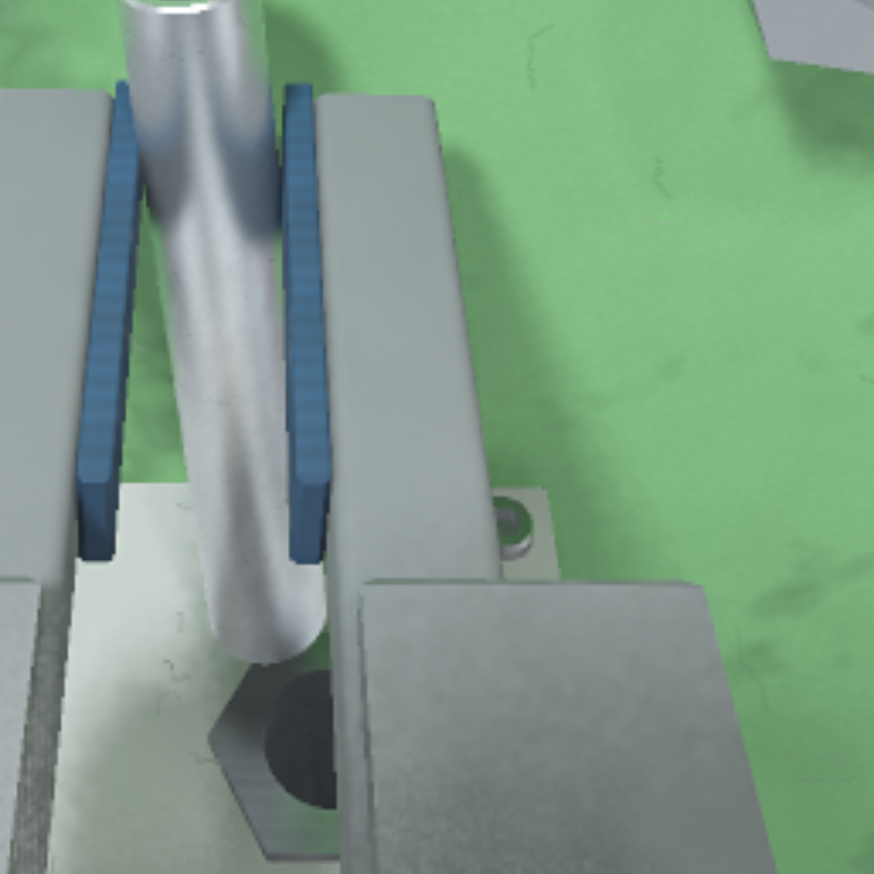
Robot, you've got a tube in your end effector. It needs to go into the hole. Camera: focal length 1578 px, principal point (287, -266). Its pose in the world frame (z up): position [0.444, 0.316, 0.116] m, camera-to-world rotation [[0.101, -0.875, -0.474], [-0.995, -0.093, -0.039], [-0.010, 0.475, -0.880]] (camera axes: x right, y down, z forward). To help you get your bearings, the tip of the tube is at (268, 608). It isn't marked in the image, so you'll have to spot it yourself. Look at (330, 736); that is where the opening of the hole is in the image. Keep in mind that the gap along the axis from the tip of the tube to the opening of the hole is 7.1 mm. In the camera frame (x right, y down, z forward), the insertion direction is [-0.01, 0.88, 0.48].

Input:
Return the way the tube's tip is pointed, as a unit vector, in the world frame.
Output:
[-0.98, -0.19, 0.08]
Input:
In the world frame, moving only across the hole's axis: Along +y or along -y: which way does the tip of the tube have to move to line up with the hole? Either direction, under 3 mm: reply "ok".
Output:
-y
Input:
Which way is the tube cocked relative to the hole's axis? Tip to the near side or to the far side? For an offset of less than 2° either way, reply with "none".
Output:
near side
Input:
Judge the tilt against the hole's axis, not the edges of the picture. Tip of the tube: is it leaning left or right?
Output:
Right.
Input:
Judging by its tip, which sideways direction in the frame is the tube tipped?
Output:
Right
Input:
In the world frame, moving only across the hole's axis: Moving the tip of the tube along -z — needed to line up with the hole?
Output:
no
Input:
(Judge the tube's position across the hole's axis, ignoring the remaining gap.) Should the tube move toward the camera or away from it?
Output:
toward
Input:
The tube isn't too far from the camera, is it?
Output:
Yes, it is.
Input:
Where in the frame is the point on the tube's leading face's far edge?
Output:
(270, 556)
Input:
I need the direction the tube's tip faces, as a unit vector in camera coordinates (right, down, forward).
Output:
[0.09, 0.91, 0.40]
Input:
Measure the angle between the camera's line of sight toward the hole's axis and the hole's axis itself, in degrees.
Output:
29.2
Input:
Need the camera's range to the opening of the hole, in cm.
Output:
17.9 cm
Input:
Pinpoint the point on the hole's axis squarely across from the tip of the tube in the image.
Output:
(331, 693)
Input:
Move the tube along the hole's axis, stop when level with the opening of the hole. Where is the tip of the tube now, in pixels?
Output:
(267, 652)
